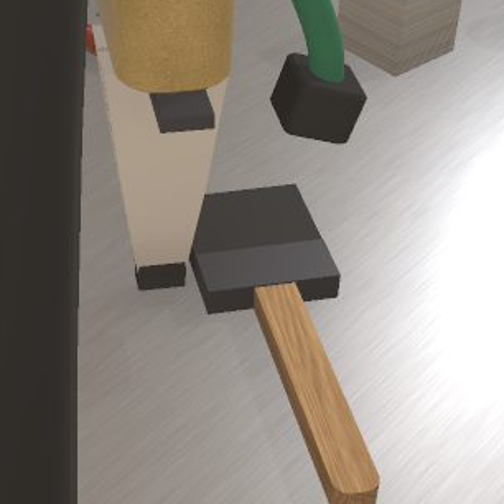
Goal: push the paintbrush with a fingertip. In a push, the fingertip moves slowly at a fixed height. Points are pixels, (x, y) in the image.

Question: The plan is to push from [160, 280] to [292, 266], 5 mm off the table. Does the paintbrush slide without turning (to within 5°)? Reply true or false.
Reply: false

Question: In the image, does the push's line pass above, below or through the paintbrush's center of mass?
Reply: Above it

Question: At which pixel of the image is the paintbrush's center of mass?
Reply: [273, 294]

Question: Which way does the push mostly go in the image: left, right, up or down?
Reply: right
